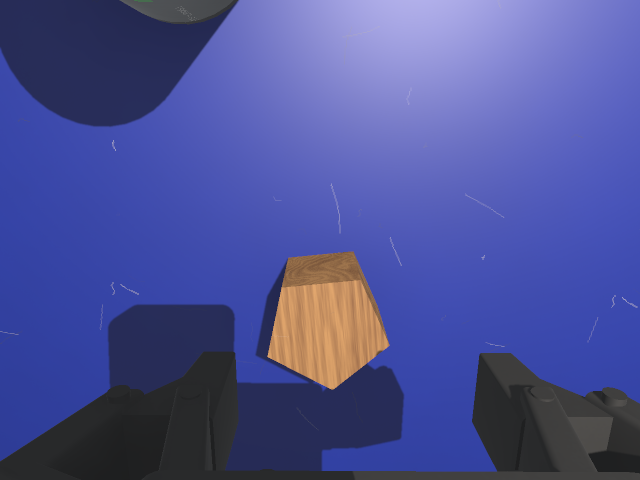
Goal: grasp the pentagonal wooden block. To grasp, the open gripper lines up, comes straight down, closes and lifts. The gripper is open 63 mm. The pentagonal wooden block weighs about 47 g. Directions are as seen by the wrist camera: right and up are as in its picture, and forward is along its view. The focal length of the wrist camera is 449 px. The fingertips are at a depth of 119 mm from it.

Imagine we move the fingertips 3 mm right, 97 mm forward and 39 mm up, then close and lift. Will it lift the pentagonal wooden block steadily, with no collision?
No.

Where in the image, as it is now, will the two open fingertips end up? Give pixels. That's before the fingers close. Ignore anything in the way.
(279, 241) and (410, 241)
